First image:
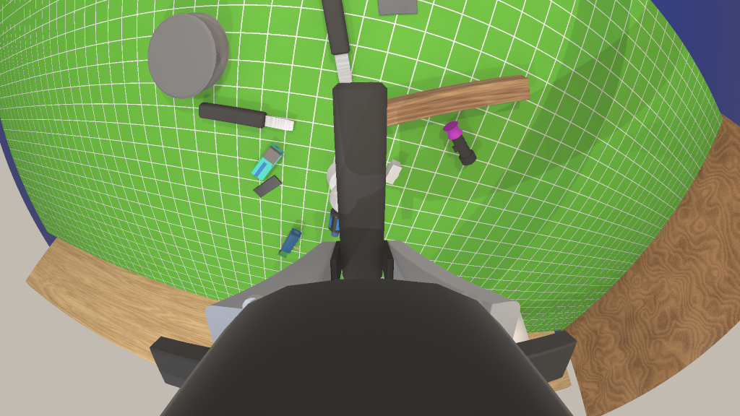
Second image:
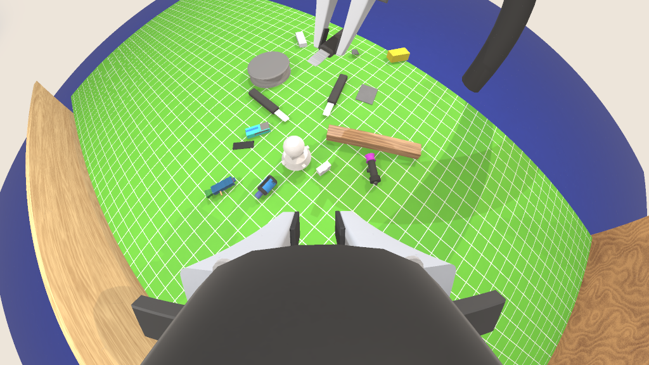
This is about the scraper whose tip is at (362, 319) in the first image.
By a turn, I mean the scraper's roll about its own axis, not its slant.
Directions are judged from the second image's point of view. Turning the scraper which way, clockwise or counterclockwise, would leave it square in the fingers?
counterclockwise
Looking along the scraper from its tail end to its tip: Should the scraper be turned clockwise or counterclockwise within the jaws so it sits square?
clockwise
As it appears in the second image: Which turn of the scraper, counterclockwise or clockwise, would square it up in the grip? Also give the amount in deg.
14° counterclockwise
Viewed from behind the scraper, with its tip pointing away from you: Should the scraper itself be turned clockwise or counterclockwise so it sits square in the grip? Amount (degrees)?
14° clockwise
